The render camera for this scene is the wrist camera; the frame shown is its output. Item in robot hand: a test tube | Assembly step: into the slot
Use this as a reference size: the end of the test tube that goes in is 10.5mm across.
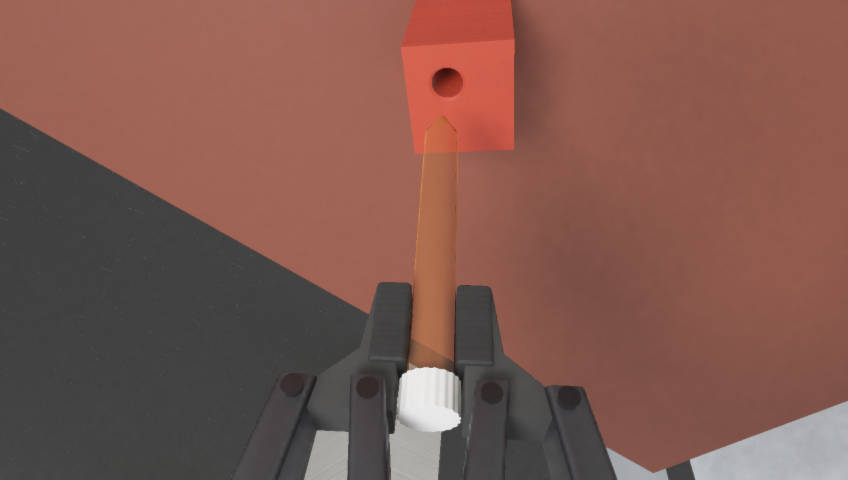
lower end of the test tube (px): [442, 118]
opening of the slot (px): [447, 84]
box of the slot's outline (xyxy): [431, 68, 463, 98]
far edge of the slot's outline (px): [445, 98]
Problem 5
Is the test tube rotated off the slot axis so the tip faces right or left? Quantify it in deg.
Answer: 3 degrees left
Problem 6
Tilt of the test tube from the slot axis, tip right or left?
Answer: left
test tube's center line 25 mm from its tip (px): [439, 168]
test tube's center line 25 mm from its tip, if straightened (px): [436, 159]
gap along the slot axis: 29 mm
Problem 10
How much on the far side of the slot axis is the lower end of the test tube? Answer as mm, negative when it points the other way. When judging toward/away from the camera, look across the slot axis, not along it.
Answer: -1
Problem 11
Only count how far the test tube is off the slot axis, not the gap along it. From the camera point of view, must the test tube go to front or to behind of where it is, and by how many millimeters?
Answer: To behind, 1 mm
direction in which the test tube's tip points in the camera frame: [0.05, -0.74, 0.67]
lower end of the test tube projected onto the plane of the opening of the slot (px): [447, 80]
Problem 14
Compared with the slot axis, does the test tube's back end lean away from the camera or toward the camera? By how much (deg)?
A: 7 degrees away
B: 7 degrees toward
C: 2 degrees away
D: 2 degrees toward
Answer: A
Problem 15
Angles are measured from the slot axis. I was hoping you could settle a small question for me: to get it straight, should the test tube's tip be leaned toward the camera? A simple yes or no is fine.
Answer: No
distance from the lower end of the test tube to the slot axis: 1 mm
